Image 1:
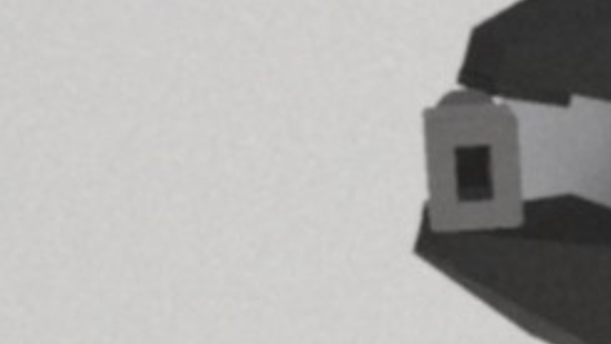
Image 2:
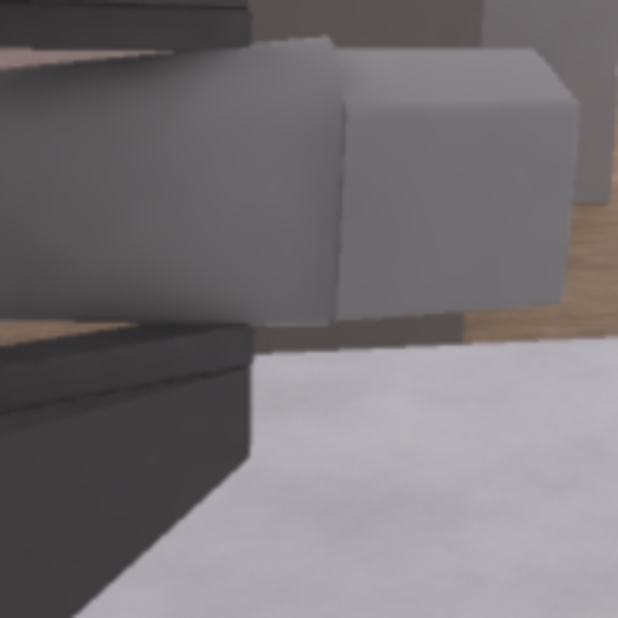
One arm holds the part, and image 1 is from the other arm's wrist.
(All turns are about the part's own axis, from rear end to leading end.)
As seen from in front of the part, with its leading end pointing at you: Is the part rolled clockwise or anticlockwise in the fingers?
Anticlockwise
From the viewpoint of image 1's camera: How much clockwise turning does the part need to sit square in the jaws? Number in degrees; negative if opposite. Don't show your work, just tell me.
18
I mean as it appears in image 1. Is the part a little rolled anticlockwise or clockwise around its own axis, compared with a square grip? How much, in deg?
Anticlockwise, 18°
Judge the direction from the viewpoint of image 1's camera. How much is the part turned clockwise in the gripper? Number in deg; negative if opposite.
-18
